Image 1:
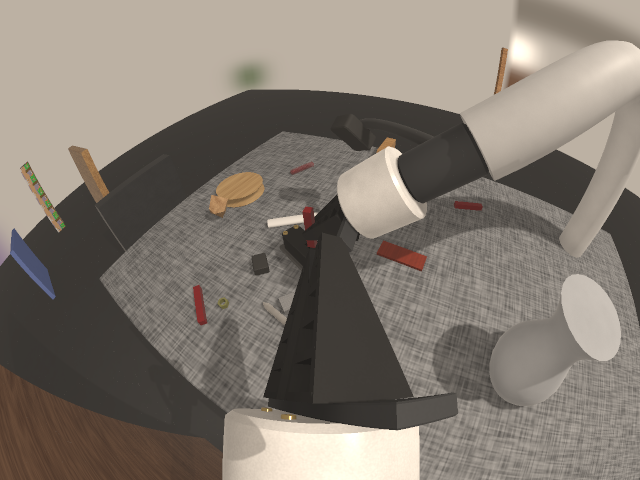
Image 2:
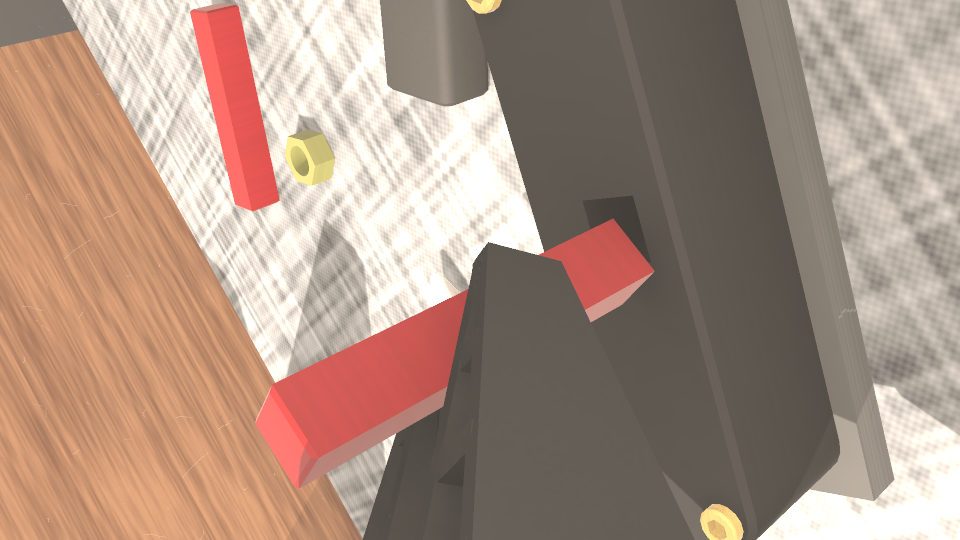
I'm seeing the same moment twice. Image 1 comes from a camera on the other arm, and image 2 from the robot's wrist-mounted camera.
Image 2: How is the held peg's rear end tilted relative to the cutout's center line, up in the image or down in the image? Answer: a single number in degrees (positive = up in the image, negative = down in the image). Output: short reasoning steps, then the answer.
Tip at [620, 261]
50 mm back along its center line: [344, 406]
If it were straight, that would be at [350, 412]
The difference has a component of 8.0 px up in the image
At about 8.48 px/mm, that's 8.0 / 8.48 = 0.9 mm
Its rear end leans asin(0.9 / 50) = 1° that way, so its tip points down in the image
Answer: 1

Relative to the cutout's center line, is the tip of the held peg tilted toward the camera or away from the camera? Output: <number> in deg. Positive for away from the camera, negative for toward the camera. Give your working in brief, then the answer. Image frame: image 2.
If it were straight, the held peg would be seen about 46° from end-on
It's seen about 47° from end-on
Its rear end leans 47 - 46 = 1° away from the camera, so its tip points toward the camera
Answer: -1

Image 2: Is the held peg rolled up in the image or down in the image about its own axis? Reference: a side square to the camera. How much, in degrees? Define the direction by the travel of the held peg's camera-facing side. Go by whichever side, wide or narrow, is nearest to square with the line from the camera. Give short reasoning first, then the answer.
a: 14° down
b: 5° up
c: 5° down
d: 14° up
Across its tip, its midline runs from [602, 238] to [638, 283]
Square to the camera, that would run from [606, 235] to [634, 286]
So it's rolled about 14° up in the image
Answer: d

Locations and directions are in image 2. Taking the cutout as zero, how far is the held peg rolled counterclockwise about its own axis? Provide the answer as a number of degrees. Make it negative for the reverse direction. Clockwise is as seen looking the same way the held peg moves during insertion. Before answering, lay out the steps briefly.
Across its tip, its midline runs from [602, 238] to [638, 283]
Matched to the cutout, that would run from [612, 233] to [627, 288]
So it's rolled about 33° counterclockwise
Answer: 33
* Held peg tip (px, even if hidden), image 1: [312, 245]
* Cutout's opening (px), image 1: [310, 244]
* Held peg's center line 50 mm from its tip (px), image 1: [308, 215]
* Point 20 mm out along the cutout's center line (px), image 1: [308, 233]
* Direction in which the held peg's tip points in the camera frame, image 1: [0.07, 0.70, 0.71]
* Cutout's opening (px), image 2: [615, 230]
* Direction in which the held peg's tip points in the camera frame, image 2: [0.74, -0.35, 0.58]
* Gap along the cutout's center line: 1.6 mm
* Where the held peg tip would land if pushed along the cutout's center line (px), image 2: [627, 257]
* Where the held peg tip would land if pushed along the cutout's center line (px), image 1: [312, 245]

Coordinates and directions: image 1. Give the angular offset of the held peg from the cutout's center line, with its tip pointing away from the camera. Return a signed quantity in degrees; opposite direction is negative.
0
